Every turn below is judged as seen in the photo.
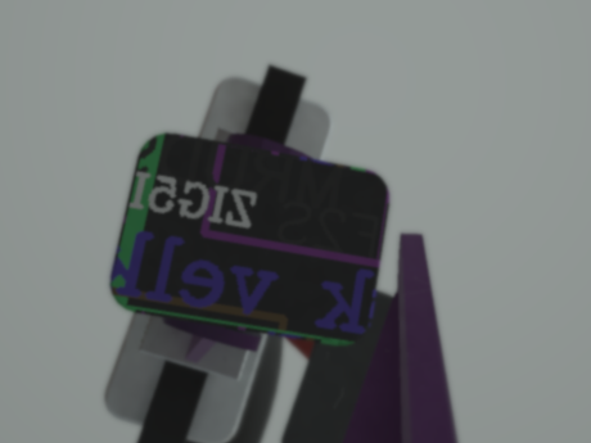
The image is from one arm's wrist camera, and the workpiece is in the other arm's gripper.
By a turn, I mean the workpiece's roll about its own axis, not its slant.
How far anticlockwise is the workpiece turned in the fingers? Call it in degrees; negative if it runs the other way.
8
